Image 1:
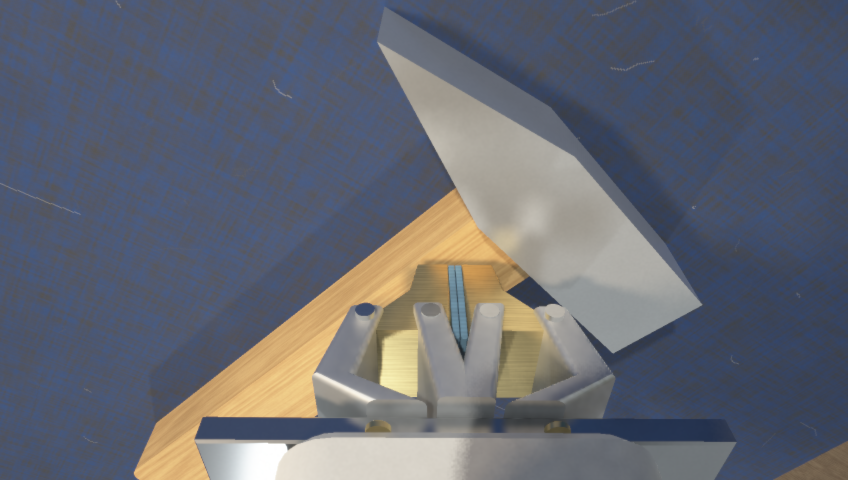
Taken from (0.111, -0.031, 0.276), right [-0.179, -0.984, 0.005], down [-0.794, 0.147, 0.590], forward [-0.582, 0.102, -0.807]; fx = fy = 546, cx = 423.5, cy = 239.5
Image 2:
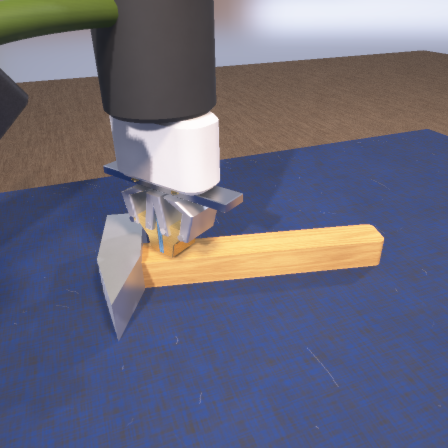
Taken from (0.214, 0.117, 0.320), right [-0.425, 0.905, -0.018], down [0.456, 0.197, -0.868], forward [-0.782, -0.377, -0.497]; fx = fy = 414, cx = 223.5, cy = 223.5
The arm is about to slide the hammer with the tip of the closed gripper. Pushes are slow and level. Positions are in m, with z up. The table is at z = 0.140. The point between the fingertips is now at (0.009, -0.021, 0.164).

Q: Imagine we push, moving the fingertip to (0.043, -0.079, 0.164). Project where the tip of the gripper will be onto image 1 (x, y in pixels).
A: (679, 156)

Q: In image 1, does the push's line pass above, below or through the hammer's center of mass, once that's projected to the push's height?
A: Through it

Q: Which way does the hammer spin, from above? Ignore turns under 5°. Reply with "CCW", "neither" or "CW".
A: neither

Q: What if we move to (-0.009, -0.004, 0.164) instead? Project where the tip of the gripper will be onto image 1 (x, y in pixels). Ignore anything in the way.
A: (406, 350)

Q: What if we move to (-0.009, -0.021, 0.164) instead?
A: (461, 342)

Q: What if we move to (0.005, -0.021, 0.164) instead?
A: (454, 308)

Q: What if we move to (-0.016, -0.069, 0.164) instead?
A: (628, 337)

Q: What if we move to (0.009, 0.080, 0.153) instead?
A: (128, 320)

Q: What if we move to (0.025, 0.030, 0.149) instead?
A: (267, 248)

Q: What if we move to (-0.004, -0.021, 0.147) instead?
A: (457, 293)
